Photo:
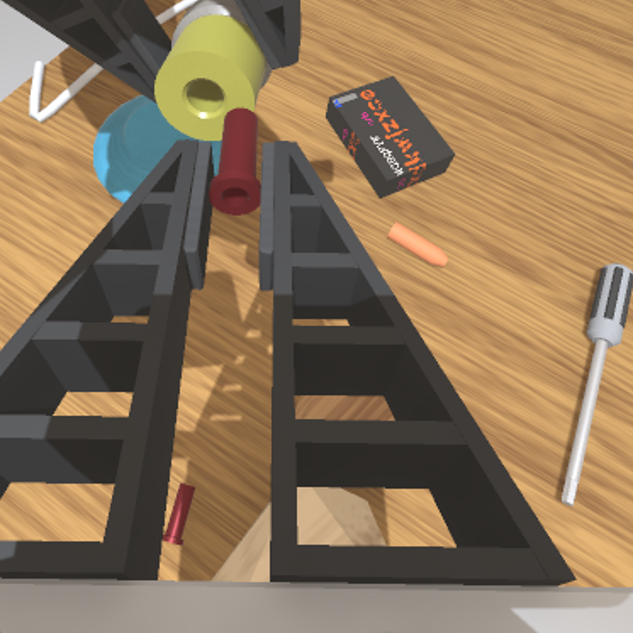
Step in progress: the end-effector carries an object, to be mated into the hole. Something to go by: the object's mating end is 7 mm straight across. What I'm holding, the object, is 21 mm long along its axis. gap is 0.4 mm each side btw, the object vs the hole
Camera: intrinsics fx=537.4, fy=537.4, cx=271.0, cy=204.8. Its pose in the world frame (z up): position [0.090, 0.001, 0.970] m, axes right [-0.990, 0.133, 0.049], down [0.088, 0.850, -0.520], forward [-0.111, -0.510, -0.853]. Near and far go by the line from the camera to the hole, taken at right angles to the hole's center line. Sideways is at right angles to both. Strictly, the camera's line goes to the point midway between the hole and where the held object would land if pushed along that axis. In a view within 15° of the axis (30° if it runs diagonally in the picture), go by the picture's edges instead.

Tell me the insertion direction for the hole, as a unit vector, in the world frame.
[-0.26, -0.92, -0.29]
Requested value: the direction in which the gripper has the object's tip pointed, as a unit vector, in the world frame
[-0.15, -0.97, -0.20]
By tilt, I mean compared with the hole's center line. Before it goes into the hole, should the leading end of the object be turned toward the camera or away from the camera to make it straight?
away
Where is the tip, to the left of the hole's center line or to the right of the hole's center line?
Right
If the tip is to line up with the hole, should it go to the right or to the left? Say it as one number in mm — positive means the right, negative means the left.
-8.5
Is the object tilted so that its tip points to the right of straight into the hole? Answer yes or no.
no
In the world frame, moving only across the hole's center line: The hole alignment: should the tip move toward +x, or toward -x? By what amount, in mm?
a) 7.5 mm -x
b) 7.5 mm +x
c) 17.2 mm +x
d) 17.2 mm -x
b
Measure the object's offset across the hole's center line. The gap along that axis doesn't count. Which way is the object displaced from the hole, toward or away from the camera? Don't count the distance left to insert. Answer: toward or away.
away
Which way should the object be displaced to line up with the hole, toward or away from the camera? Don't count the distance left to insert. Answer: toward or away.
toward
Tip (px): (241,121)
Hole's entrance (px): (204,98)
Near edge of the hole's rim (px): (209,83)
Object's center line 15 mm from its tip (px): (237,172)
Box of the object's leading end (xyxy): [224, 107, 258, 135]
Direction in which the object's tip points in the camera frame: [0.01, -0.73, 0.68]
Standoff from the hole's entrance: 1.8 mm
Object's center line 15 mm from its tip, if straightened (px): (227,165)
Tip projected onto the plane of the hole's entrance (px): (242,117)
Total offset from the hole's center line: 8.6 mm
